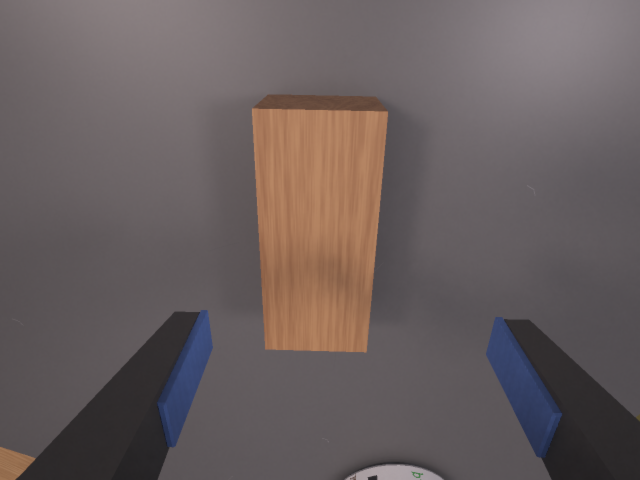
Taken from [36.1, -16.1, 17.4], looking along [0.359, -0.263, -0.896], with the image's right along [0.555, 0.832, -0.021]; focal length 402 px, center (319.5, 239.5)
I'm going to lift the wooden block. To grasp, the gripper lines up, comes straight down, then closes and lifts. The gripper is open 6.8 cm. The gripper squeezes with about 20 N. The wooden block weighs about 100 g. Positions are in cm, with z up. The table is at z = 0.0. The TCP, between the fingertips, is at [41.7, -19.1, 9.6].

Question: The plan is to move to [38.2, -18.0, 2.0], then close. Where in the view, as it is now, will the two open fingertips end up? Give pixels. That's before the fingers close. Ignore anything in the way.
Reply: [225, 120] and [407, 123]

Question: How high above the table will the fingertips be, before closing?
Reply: 2.0 cm

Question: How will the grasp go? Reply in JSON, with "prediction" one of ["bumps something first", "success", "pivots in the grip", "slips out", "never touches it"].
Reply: {"prediction": "success"}

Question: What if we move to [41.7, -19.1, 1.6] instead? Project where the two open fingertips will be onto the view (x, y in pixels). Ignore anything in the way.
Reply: [260, 207] and [421, 210]

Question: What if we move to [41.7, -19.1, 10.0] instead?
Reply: [206, 338] and [495, 345]
